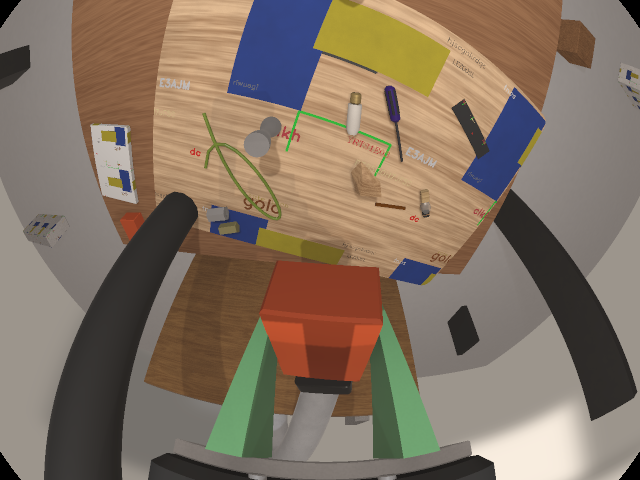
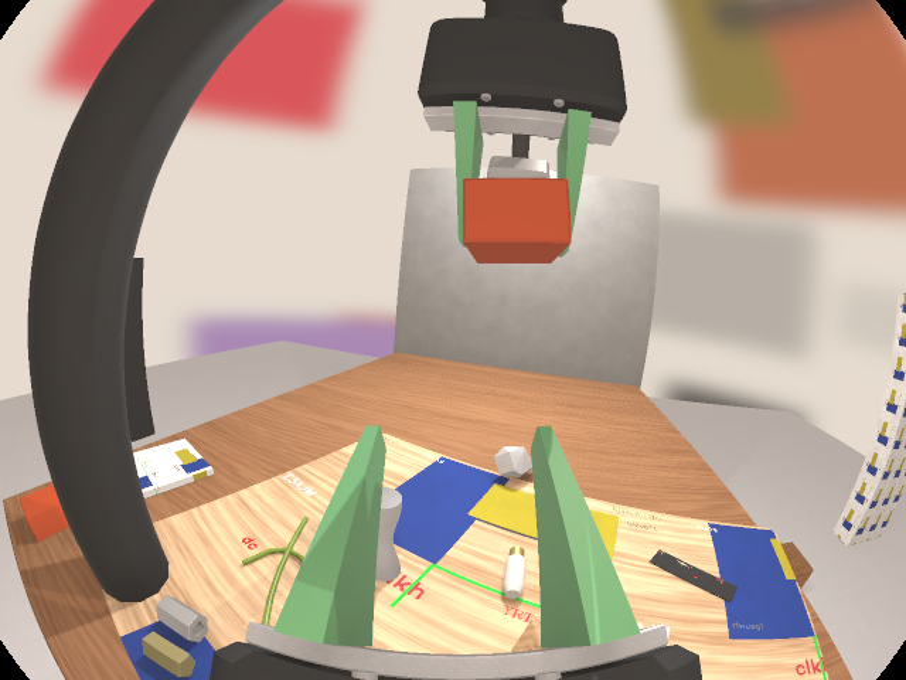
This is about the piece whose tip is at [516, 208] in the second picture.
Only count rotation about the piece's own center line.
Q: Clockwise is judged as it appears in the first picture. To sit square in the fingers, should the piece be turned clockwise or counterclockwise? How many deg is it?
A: counterclockwise, 6°

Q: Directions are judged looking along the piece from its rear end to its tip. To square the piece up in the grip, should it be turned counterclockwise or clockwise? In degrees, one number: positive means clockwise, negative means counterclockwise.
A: -6
